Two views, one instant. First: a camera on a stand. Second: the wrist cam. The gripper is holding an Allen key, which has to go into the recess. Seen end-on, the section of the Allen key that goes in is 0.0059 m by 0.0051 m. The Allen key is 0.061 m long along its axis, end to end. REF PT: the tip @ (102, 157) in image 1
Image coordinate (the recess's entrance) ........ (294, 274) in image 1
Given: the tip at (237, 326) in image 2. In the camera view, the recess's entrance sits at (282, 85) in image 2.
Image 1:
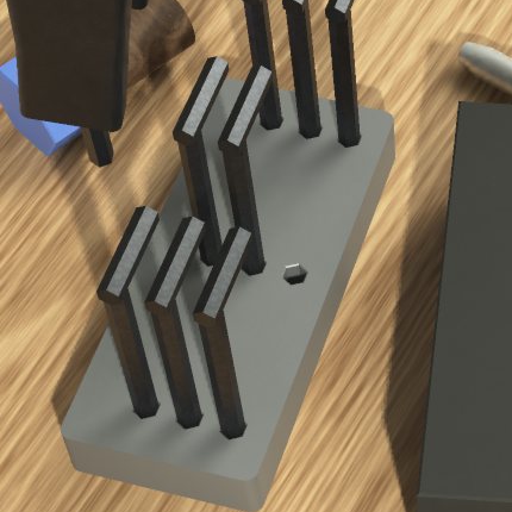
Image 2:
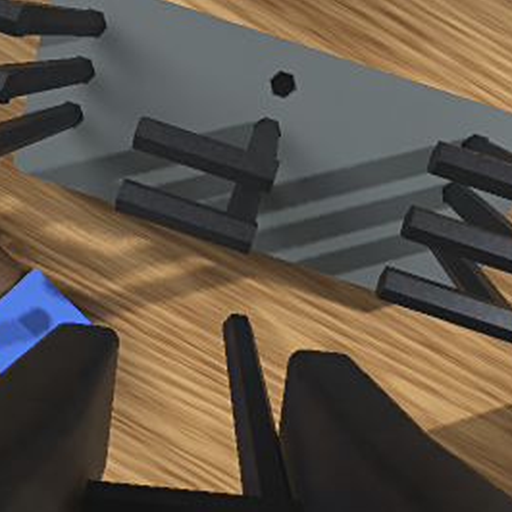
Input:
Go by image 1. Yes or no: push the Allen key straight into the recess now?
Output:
No. Tilt the Allen key's rear end 8° away from the camera, pivoting on its tip. Turn it 11° clockwise, as seen from its rear end. Move the Allen key 39.9 mm right and 15.1 mm toward the camera. Then slide it straight in.
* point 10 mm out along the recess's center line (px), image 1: (291, 251)
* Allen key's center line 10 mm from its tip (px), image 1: (96, 135)
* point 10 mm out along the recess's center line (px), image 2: (282, 88)
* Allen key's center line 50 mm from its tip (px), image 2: (264, 480)
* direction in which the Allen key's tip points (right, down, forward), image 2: [-0.01, -0.26, 0.97]
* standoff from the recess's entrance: 41.0 mm
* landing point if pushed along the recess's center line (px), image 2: (248, 260)
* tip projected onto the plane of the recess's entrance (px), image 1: (127, 257)
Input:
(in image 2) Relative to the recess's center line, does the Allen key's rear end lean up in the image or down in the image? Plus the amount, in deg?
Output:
up, 2°
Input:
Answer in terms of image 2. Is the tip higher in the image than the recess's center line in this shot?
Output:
no
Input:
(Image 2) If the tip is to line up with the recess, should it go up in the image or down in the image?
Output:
up
